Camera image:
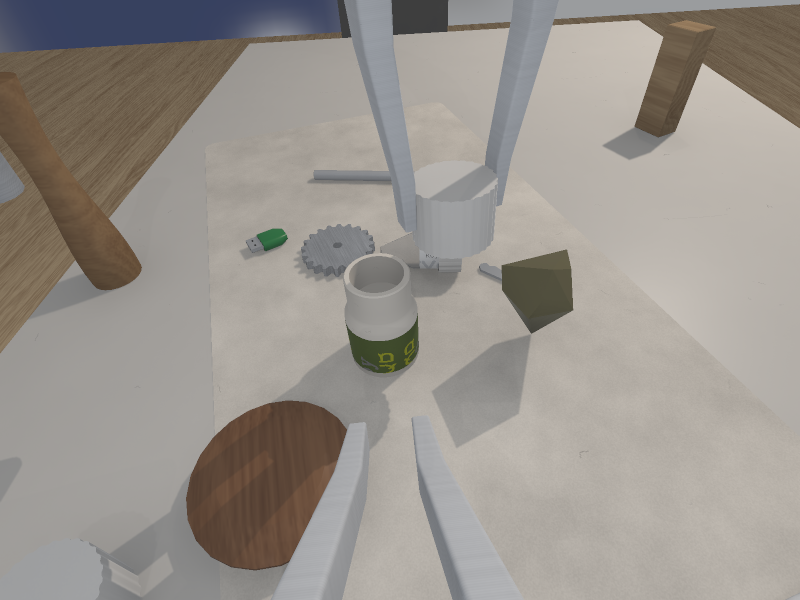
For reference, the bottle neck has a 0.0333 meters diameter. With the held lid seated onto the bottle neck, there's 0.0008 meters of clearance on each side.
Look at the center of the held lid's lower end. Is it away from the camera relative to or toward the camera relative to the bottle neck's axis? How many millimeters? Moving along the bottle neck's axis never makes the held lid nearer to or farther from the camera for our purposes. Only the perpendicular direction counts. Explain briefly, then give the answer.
Leading end at [452, 234], bottle neck at [376, 273]
Gap along the axis ≈ 11.2 mm
Pushed straight on, it lands at [452, 252]
Its miss has a component of 17.9 px away from the camera
Scale that way ≈ 1.29 px/mm
Offset = 17.9 / 1.29 = 13.9 mm
So: 13.9 mm away
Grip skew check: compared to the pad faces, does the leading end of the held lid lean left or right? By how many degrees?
0°
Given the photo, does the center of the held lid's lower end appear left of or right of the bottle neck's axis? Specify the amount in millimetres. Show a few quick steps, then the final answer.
Leading end at [452, 234], bottle neck at [376, 273]
Gap along the axis ≈ 11.2 mm
Pushed straight on, it lands at [452, 252]
Its miss has a component of 76.5 px right
Scale that way ≈ 2.0 px/mm
Offset = 76.5 / 2.0 = 38.2 mm
So: 38.2 mm right
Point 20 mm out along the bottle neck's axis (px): [372, 241]
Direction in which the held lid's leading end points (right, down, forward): [0.08, 0.74, 0.67]
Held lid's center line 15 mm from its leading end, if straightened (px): [453, 208]
